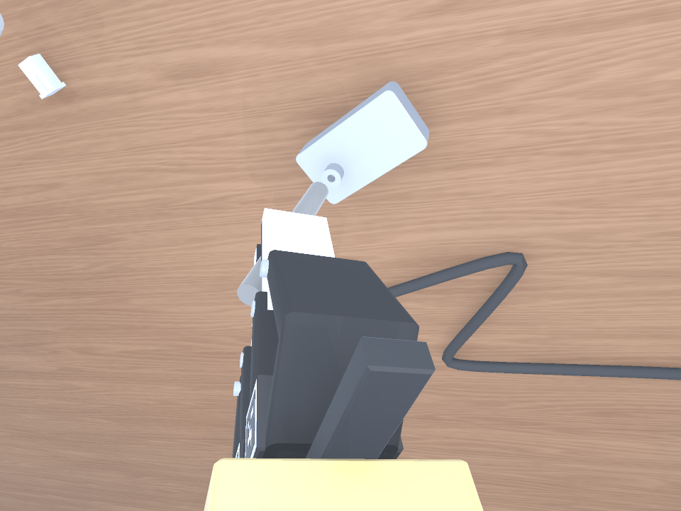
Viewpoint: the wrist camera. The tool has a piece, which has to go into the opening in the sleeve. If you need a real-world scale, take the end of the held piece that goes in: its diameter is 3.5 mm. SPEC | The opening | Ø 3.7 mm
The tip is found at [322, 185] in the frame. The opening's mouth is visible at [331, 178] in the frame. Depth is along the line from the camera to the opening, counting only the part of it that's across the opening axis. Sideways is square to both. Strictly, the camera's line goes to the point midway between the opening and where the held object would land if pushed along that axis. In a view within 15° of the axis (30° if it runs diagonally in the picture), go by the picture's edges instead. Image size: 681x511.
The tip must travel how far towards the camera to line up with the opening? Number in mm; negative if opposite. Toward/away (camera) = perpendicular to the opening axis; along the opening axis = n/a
1.7
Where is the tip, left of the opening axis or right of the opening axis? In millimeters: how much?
Left, 2.0 mm
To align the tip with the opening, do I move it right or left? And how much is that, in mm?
Right, 2.0 mm
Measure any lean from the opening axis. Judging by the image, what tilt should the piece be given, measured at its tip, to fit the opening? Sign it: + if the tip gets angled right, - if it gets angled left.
-2°
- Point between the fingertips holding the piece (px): [289, 238]
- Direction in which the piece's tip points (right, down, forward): [0.25, -0.56, 0.79]
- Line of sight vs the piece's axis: 31°
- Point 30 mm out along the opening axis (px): [314, 210]
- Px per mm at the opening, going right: 2.2
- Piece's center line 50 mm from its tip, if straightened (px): [288, 247]
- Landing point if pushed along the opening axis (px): [325, 179]
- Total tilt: 2°
